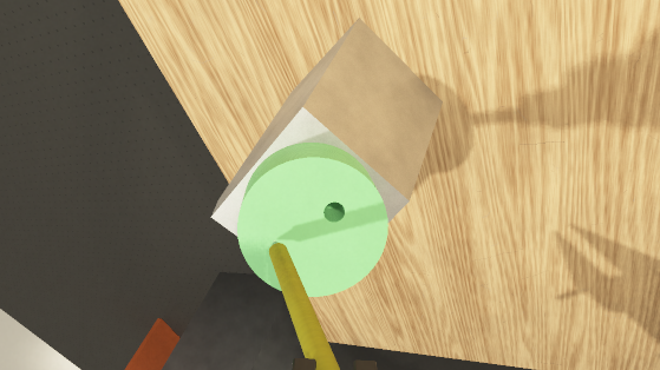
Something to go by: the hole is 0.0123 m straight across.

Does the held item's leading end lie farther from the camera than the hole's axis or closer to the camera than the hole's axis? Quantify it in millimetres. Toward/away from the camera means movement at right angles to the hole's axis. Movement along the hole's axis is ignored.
Farther, 15 mm
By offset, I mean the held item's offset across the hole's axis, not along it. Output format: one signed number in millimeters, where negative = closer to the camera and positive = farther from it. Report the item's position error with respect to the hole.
15
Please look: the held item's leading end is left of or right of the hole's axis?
Left
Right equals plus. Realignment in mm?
36 mm
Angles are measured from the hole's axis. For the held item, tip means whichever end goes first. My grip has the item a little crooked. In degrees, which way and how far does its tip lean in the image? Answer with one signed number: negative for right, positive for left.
10°
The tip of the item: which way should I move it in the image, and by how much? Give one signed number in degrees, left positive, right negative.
-10°
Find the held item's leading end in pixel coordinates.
(274, 241)
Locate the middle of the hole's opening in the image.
(334, 212)
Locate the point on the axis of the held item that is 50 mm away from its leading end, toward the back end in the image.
(289, 280)
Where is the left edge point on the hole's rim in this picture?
(323, 212)
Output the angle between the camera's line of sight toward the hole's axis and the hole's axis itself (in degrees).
21 degrees
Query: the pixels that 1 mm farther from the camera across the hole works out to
1.6
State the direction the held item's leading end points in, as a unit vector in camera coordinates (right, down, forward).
[-0.25, -0.39, 0.89]
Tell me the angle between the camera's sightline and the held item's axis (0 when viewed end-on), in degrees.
24 degrees
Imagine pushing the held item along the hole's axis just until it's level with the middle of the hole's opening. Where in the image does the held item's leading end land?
(274, 239)
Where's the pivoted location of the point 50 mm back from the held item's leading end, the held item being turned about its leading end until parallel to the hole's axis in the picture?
(270, 282)
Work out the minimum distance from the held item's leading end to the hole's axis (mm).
39 mm
